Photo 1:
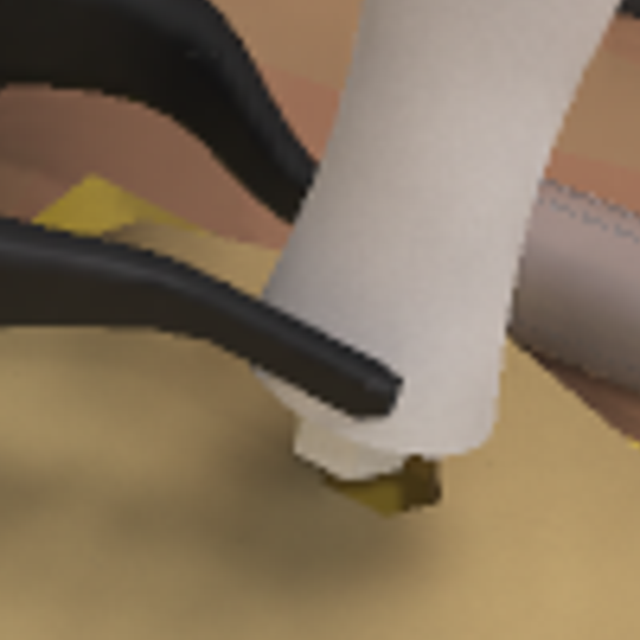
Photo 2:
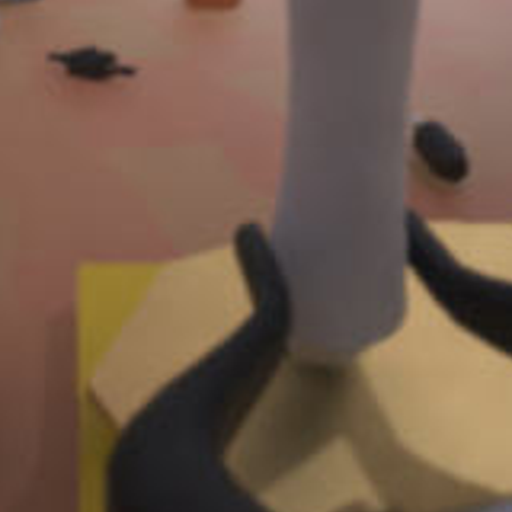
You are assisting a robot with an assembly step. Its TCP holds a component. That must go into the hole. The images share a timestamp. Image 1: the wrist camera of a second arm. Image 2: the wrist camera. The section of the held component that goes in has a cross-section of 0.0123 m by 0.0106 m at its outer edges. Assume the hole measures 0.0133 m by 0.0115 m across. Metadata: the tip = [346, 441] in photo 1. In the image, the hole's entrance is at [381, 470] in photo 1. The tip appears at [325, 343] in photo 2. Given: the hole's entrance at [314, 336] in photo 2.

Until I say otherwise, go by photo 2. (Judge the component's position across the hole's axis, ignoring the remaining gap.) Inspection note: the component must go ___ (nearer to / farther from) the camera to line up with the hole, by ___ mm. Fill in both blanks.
Farther from, 4 mm
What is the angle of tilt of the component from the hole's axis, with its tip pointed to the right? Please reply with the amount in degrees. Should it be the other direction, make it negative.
+1
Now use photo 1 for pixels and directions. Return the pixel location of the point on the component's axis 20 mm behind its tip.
[396, 279]
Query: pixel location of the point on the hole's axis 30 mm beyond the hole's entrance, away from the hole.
[460, 223]
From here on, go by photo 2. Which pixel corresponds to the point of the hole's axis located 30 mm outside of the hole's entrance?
[334, 149]
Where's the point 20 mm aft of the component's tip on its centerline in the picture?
[339, 221]
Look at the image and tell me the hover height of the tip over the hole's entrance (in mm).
1
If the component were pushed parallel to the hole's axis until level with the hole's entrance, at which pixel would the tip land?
[324, 351]
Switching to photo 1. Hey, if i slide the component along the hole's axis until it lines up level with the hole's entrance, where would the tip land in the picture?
[342, 453]
